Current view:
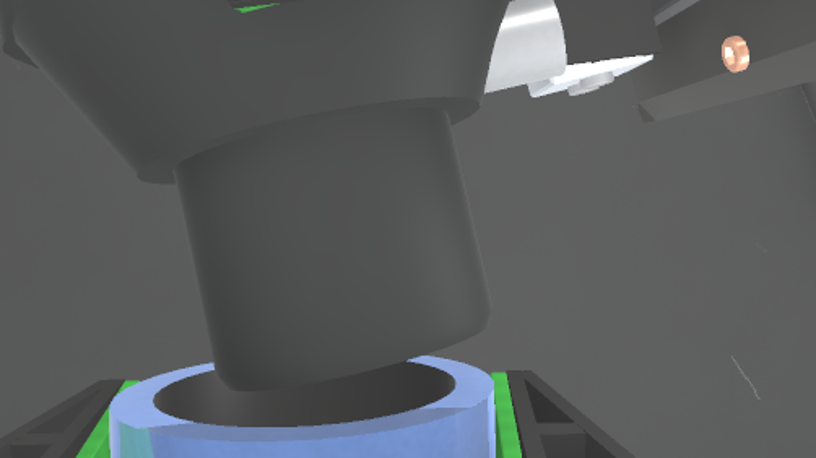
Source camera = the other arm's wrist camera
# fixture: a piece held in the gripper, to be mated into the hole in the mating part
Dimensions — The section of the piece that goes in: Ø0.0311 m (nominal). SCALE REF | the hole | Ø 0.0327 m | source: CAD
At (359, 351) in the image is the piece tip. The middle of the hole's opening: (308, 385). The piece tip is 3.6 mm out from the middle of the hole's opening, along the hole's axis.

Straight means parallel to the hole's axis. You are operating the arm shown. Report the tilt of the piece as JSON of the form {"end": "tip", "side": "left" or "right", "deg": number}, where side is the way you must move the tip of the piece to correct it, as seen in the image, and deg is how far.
{"end": "tip", "side": "left", "deg": 11}
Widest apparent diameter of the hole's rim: 303 px
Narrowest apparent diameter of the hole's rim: 68 px
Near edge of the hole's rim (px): (303, 426)
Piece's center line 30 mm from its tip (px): (302, 91)
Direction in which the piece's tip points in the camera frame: [0.22, 0.97, -0.05]
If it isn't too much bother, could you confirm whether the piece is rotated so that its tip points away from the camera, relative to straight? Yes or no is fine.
No
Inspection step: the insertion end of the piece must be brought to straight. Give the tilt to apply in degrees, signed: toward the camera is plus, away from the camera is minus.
-3°
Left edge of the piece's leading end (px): (227, 383)
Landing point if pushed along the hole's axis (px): (360, 383)
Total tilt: 11°
